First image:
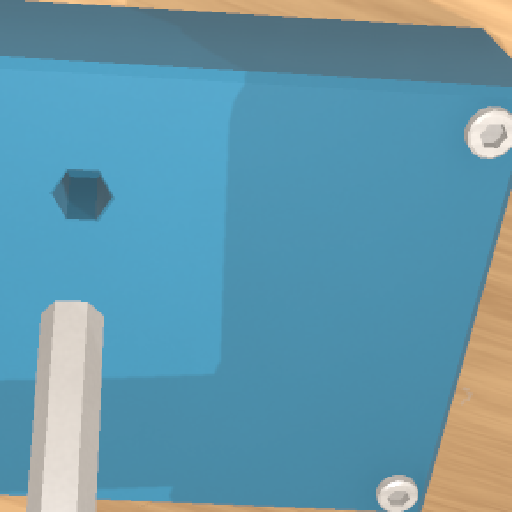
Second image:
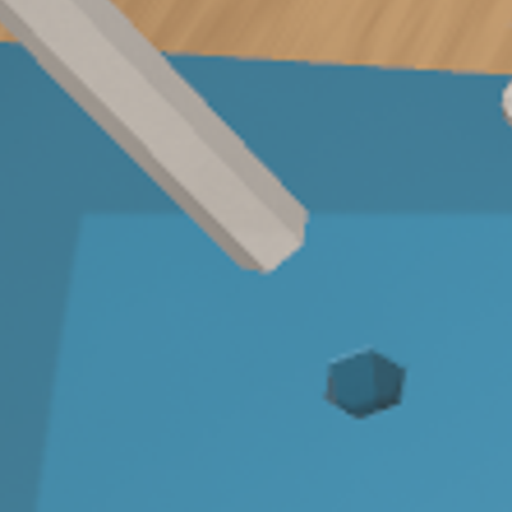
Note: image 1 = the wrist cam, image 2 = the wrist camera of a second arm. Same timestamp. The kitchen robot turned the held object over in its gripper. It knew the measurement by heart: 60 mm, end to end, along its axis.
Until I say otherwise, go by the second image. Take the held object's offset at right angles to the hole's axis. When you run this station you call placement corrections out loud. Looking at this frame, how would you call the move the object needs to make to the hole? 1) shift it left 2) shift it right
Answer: 2

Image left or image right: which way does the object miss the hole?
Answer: Image left

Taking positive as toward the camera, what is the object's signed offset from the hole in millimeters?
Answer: -2.1 mm

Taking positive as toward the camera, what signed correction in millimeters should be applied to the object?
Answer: +2.1 mm

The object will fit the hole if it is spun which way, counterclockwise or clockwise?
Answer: clockwise

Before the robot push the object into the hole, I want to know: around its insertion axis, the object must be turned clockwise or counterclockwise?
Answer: Clockwise

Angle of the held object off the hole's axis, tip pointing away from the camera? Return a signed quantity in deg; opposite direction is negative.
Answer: -8

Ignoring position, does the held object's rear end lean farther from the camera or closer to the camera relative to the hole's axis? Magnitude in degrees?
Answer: Farther, 8 degrees

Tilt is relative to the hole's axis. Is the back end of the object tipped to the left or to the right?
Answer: left

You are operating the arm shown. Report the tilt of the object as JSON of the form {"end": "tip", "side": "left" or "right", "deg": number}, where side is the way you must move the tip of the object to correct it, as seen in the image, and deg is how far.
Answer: {"end": "tip", "side": "left", "deg": 28}
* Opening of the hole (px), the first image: (81, 196)
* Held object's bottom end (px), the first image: (72, 315)
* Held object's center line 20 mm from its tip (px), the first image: (63, 466)
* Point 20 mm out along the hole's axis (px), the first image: (77, 266)
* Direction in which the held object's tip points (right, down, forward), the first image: [0.03, -0.90, 0.44]
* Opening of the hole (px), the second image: (364, 381)
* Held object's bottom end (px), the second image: (273, 239)
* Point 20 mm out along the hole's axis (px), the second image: (348, 247)
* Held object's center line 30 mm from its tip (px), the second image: (66, 23)
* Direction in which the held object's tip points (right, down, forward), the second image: [0.49, 0.58, 0.65]
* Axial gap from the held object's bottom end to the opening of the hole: 20.0 mm
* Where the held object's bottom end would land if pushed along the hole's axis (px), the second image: (293, 373)
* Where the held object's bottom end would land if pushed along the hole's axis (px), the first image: (77, 242)
